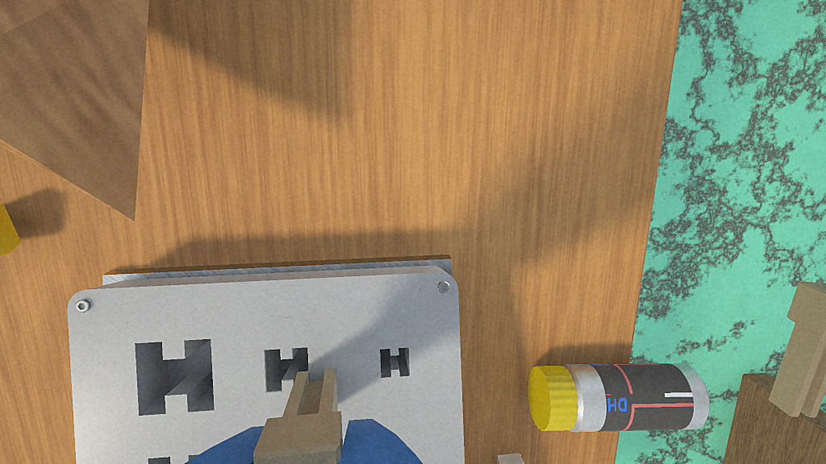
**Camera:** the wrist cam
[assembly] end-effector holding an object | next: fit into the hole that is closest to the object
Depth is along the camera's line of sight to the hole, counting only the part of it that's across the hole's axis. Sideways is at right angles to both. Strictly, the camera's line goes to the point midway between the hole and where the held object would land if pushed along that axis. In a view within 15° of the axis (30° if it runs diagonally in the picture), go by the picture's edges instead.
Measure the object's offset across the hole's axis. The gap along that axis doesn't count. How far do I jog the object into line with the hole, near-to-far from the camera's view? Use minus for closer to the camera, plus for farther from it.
-1.9 mm

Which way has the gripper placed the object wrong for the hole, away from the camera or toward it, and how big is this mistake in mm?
Away from the camera, 1.9 mm.

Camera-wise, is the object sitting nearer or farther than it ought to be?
farther

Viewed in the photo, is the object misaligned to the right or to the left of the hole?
Right

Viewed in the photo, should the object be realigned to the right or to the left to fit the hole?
Left

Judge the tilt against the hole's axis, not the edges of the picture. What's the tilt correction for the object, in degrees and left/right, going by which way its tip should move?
2.7° right

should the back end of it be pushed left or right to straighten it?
left

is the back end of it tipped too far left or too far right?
right
